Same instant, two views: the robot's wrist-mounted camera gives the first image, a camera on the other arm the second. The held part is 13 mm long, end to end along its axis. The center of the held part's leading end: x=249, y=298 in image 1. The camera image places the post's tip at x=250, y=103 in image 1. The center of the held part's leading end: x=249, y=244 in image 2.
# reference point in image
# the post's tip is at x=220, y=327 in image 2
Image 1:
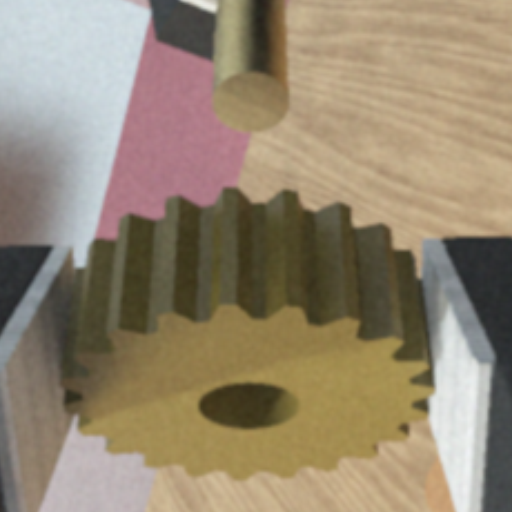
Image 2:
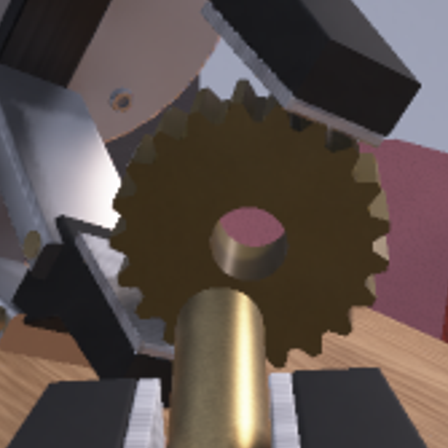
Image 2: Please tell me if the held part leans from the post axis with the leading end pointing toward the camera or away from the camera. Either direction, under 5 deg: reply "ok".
ok
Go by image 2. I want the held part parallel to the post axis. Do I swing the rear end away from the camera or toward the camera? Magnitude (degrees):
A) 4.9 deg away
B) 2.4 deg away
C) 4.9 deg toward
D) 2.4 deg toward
D
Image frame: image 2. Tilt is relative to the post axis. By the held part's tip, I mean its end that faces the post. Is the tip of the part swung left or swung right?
It's swung left.
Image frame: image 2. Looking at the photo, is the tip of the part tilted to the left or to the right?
To the left.
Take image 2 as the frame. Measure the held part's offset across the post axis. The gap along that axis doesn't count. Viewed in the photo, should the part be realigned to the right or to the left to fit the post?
Left
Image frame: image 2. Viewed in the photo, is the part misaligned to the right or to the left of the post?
Right
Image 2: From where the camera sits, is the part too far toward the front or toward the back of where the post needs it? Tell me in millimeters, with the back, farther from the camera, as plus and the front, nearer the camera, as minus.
+2.0 mm
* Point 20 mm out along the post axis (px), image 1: x=250, y=217
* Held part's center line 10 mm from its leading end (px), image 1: x=249, y=378
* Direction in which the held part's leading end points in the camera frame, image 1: [-0.02, -0.81, 0.58]
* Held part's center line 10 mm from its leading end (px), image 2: x=253, y=220
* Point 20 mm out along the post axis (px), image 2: x=220, y=255
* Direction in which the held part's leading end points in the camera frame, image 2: [-0.04, 0.48, -0.88]
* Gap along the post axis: 28.3 mm
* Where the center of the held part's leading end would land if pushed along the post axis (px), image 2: x=253, y=342
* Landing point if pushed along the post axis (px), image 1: x=250, y=129
